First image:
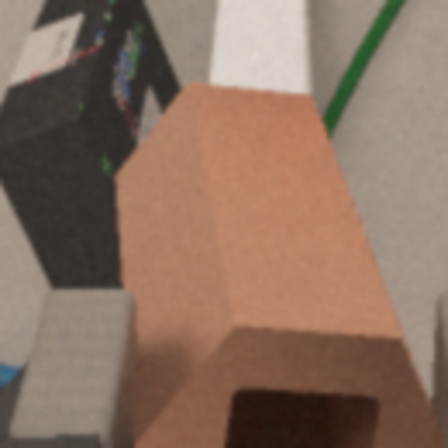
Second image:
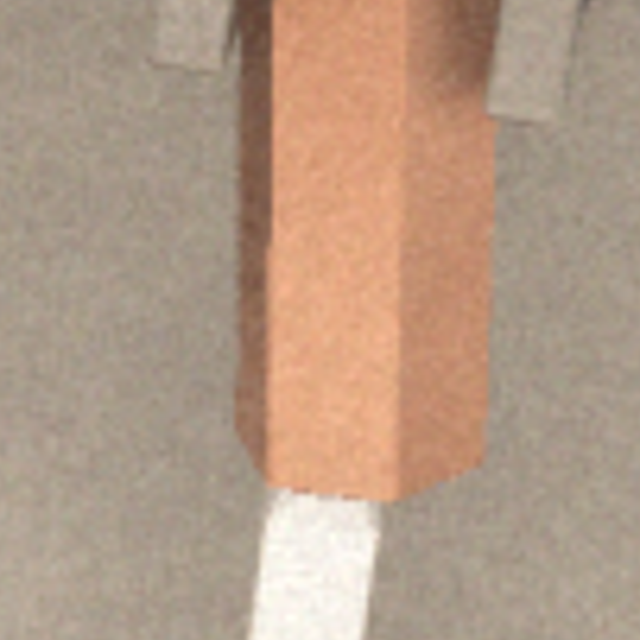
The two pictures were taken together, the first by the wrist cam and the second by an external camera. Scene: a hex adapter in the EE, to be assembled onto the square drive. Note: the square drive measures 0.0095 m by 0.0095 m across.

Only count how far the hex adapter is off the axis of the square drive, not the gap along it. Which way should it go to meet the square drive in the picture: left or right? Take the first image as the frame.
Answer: Right
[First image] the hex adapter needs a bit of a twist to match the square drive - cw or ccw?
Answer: ccw
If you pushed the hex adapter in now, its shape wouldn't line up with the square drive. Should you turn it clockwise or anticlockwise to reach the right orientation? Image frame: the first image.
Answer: Turn it anticlockwise.
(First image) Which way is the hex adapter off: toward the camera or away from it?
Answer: Away from the camera, 1 mm.
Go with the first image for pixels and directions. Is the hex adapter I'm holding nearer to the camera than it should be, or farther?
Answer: It's farther than it should be.
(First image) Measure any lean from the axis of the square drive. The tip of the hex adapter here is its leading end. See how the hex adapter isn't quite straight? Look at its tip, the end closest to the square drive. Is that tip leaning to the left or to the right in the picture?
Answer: Left
